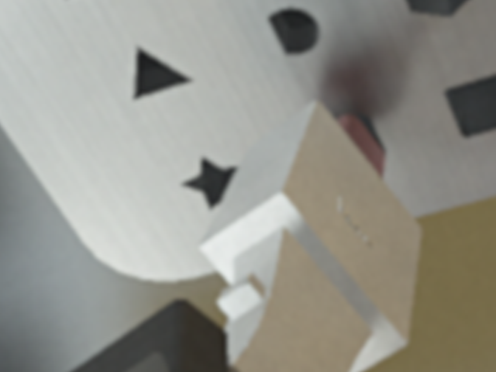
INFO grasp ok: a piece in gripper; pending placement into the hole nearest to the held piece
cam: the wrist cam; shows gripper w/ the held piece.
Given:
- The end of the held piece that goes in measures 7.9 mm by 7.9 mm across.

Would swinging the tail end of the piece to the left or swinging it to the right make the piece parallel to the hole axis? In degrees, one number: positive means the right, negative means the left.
7
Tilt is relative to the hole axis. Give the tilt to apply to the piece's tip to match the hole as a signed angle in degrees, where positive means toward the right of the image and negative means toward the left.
-7°
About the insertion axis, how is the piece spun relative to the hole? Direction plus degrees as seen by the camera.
CCW 18°
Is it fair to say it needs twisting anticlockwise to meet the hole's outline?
No
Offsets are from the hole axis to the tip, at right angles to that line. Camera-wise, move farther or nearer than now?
Farther
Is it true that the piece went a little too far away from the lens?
No
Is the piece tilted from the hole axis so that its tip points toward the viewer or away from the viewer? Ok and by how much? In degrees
Away, 16°
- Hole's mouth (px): (347, 145)
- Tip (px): (345, 151)
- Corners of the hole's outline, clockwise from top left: (303, 130), (367, 111), (390, 160), (328, 178)
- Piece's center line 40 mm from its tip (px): (294, 328)
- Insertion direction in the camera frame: [0.03, -0.62, 0.79]
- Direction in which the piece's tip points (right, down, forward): [0.15, -0.37, 0.92]
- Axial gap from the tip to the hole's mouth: 2.8 mm
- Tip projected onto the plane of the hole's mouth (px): (345, 137)
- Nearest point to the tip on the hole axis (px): (347, 160)
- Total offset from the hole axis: 1.3 mm
